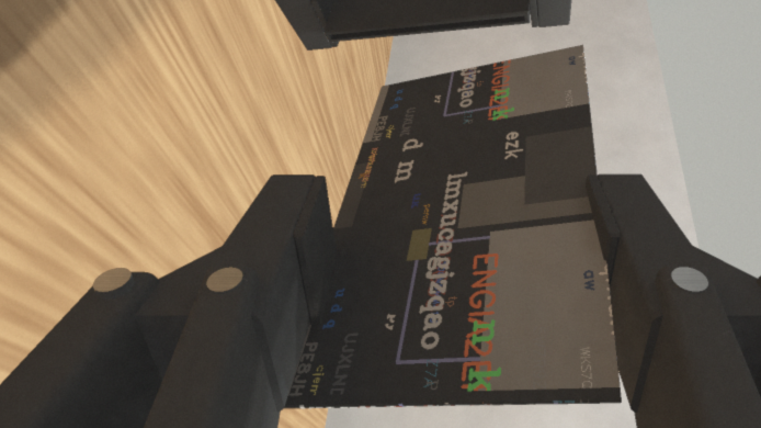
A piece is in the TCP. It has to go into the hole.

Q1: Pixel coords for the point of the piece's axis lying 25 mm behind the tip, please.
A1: (468, 131)

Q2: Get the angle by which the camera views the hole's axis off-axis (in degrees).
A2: 41

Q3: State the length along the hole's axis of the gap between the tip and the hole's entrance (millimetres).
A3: 13.2

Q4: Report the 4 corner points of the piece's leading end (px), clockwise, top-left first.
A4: (386, 84), (577, 45), (577, 48), (387, 87)

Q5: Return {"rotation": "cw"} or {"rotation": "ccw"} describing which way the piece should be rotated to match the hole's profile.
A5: {"rotation": "cw"}

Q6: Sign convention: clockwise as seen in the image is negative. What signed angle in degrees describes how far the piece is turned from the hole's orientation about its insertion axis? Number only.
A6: 8

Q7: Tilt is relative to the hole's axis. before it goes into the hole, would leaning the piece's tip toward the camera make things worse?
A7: no

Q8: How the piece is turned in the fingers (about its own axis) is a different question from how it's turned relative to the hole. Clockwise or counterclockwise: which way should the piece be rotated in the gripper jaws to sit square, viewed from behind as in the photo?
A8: Clockwise

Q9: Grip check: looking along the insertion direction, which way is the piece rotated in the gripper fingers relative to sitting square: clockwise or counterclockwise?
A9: Counterclockwise

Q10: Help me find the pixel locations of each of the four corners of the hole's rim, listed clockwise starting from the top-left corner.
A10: (330, 34), (522, 16), (522, 21), (333, 39)

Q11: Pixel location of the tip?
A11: (477, 67)

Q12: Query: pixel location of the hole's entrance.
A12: (423, 28)

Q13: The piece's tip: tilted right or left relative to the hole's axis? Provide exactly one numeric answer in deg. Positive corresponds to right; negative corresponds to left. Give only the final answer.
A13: 3

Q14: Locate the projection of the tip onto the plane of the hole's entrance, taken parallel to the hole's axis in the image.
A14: (479, 33)

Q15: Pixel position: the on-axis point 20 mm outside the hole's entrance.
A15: (415, 81)
